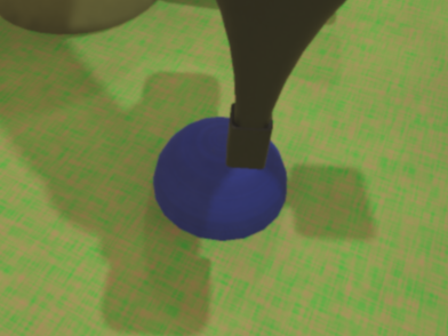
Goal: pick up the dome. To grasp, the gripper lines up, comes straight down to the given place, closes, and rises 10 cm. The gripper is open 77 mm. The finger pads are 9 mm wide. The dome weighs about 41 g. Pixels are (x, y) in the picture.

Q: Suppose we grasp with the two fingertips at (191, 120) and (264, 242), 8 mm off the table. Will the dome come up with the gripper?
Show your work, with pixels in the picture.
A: Way in: clear.
The fingers overlap it by 24 mm from their tips.
Width at the pads: 61 mm
Once gripped, the pads press on it about 15° from head-on.
Weight: about 41 g
Center of mass: (221, 167), 1 mm horizontally from the middle of where it's gripped
The pads can hold that.
Answer: Yes.
